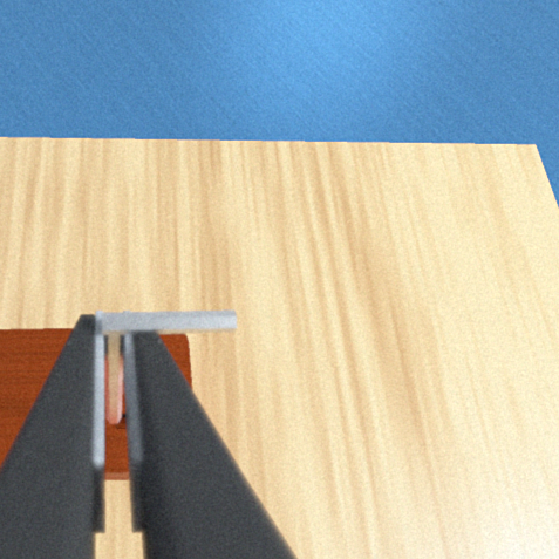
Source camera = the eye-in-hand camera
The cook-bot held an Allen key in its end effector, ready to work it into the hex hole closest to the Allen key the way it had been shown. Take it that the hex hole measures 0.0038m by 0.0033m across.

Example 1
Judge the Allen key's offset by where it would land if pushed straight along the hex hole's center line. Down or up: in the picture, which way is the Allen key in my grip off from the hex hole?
down

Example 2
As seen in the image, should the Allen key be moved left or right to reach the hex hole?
Right

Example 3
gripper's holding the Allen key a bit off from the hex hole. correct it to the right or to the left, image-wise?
to the right

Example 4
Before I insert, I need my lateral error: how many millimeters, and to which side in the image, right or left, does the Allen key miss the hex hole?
1.9 mm, left
